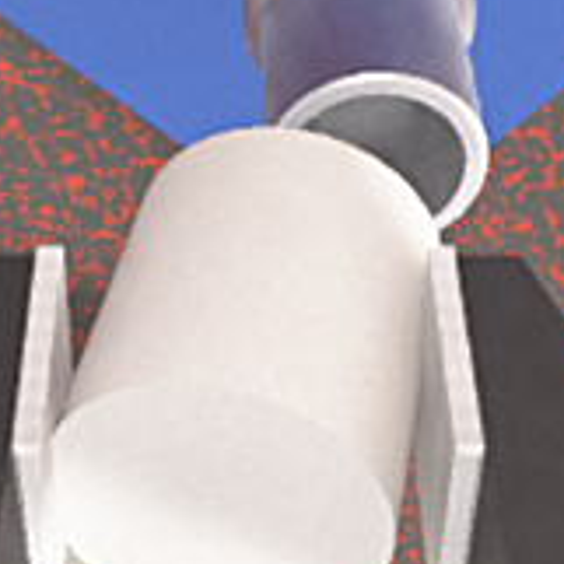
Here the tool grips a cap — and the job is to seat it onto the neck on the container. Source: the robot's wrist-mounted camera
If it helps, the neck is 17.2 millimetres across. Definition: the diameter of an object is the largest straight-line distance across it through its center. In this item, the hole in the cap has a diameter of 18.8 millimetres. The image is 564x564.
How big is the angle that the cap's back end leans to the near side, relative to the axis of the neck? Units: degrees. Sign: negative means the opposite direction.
1
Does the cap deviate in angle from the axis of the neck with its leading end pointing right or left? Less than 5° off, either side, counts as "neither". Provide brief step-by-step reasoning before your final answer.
Leading end at (288, 250)
20 mm back along its center line: (233, 446)
If it were straight, that would be at (297, 452)
The difference has a component of 63.2 px left
At about 15.45 px/mm, that's 63.2 / 15.45 = 4.1 mm
Its back end leans asin(4.1 / 20) = 12° that way, so its leading end points right
=> Right
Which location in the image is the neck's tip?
(375, 168)
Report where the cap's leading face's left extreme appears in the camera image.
(141, 242)
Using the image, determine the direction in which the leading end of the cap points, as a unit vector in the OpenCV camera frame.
[0.21, -0.65, 0.73]
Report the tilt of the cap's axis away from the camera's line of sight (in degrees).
41°
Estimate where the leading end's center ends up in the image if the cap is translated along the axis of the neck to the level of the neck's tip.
(284, 172)
